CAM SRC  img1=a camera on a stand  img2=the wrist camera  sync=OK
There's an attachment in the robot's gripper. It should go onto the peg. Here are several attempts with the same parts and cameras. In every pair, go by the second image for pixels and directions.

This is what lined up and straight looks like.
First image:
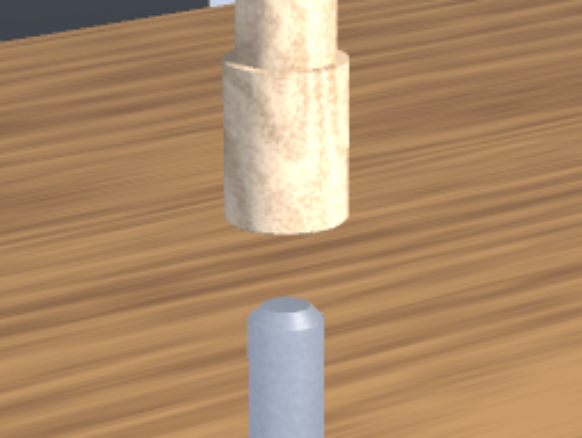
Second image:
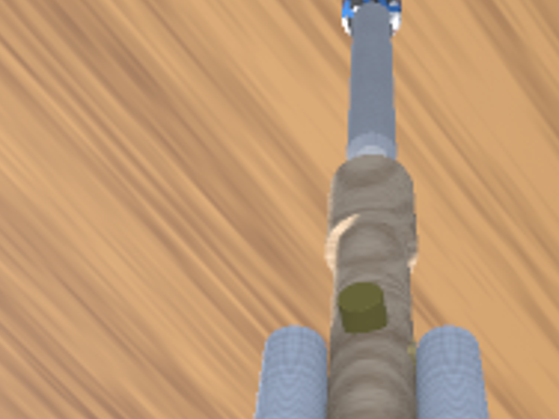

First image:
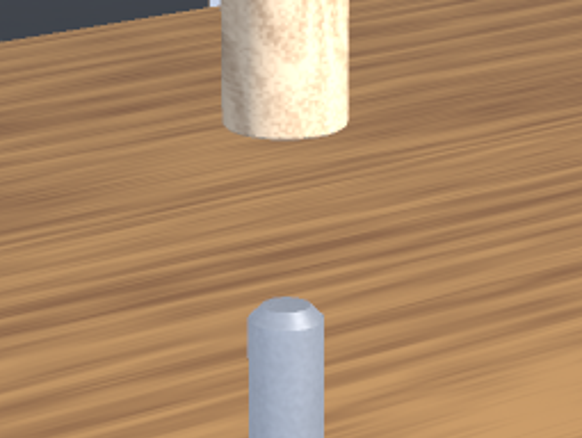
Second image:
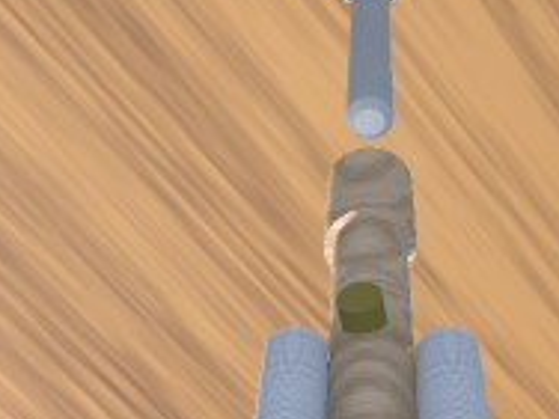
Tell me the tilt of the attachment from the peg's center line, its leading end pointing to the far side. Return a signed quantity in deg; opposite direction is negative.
0

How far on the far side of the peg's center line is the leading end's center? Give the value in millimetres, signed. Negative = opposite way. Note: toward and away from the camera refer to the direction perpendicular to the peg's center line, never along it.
-0.1
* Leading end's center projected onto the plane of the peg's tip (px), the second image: [370, 121]
